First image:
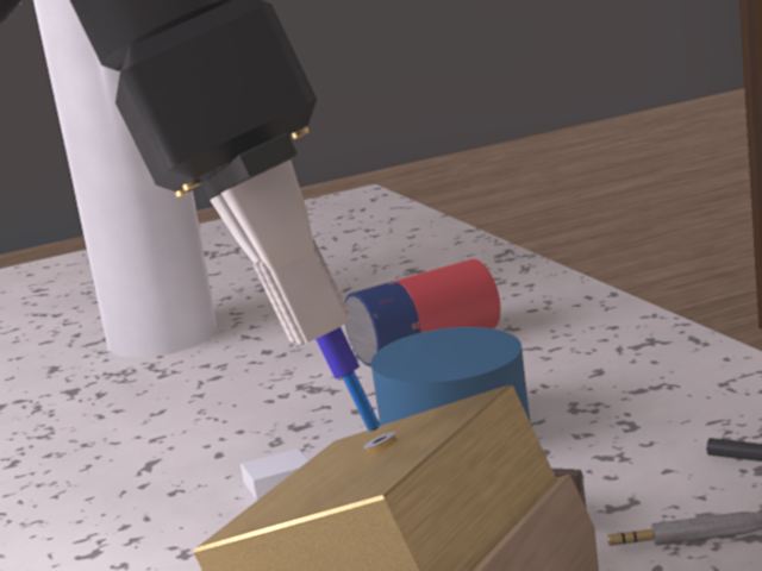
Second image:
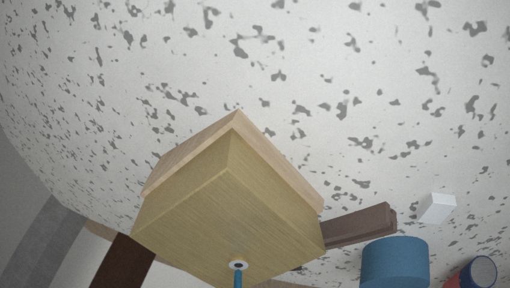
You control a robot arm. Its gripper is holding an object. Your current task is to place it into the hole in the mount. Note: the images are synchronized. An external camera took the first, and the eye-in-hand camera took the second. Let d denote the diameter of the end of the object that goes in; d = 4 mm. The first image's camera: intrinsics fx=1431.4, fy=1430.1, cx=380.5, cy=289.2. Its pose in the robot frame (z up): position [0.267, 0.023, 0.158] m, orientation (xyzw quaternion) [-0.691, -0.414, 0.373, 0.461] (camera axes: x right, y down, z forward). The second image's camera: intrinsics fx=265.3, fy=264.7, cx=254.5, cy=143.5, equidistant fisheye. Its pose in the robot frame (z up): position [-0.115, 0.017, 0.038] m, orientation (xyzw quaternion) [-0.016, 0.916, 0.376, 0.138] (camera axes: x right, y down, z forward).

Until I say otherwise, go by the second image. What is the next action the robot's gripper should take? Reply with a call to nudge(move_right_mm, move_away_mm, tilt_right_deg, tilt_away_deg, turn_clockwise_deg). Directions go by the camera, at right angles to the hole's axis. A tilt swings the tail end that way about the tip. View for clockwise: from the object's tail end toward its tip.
nudge(0.0, -0.1, 0, 0, 0)
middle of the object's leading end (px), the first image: (374, 429)
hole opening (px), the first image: (379, 440)
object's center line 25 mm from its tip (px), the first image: (336, 350)
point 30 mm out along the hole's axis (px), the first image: (333, 344)
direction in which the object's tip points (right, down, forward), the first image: [0.43, 0.90, 0.10]
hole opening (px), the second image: (238, 265)
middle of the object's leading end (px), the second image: (238, 270)
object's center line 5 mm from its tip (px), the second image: (238, 279)
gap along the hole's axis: 3.3 mm
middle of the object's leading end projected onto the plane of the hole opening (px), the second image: (238, 265)
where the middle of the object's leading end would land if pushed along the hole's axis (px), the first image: (380, 439)
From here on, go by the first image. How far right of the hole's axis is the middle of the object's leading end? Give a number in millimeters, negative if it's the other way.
0.1
